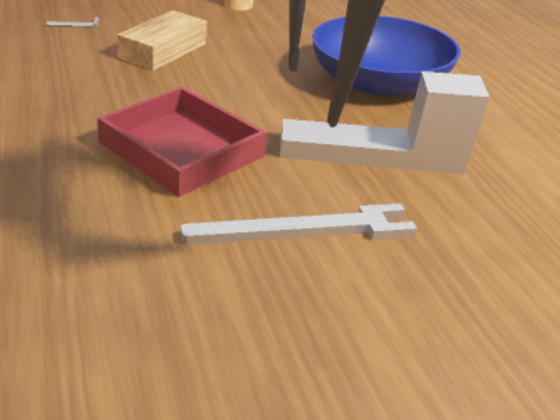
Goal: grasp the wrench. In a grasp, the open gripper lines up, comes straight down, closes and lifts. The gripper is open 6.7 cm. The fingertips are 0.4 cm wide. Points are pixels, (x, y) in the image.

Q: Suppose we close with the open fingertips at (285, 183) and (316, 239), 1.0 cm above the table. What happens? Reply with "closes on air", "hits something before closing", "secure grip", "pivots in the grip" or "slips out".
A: closes on air
